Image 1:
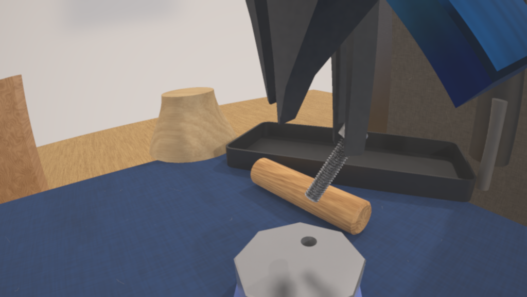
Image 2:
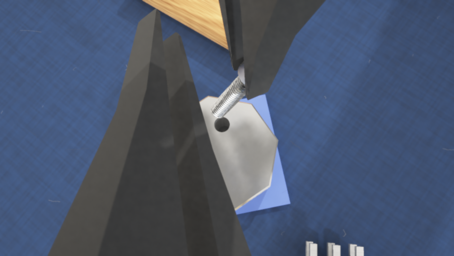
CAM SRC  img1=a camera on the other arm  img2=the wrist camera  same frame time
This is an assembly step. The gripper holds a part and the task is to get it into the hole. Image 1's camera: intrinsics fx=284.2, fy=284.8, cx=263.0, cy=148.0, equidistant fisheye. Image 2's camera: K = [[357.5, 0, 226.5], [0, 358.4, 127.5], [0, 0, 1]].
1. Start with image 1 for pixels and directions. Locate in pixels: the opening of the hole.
(308, 241)
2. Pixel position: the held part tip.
(311, 197)
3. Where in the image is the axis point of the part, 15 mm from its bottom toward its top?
(328, 172)
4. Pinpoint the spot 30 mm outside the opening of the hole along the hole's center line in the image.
(311, 192)
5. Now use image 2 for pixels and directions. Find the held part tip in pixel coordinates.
(217, 111)
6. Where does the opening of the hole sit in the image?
(221, 124)
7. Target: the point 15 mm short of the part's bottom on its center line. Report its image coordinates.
(231, 96)
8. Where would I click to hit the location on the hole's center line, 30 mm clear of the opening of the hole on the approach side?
(217, 110)
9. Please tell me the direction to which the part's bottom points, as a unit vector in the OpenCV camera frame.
[-0.44, 0.40, 0.81]
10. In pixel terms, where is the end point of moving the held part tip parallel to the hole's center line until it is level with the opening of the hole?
(221, 123)
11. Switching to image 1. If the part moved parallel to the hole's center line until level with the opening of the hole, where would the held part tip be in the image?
(308, 241)
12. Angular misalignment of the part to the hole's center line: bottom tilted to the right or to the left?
left
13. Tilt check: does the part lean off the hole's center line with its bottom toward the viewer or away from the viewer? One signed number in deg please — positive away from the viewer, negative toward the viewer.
-10
